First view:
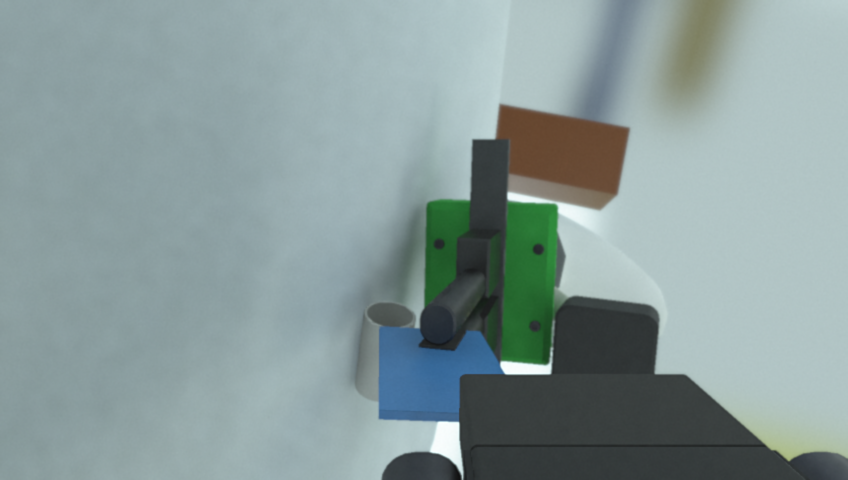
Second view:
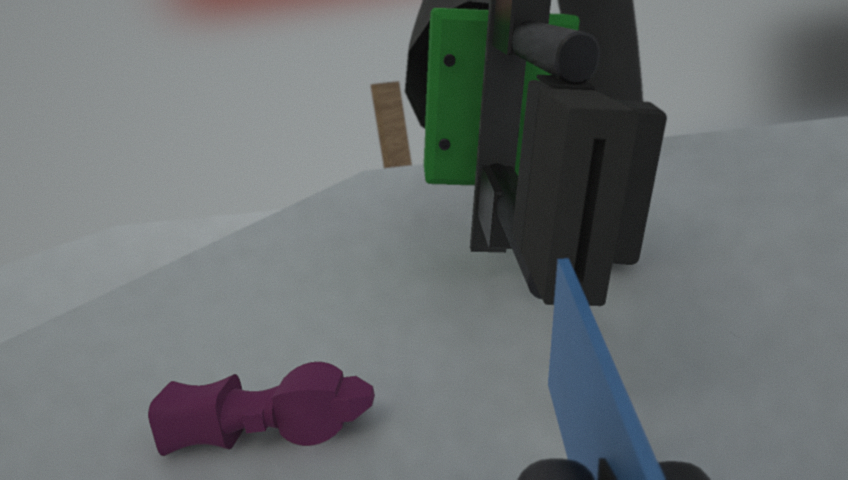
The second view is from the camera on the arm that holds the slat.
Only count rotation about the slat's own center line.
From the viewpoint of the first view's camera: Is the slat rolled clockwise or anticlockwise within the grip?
Clockwise
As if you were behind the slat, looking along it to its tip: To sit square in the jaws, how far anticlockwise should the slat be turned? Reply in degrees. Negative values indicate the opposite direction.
-3
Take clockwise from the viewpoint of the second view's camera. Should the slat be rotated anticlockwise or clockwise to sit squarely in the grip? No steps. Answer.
Clockwise
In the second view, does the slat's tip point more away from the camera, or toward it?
Away
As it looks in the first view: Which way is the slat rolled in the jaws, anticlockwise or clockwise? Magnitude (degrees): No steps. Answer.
Clockwise, 3 degrees
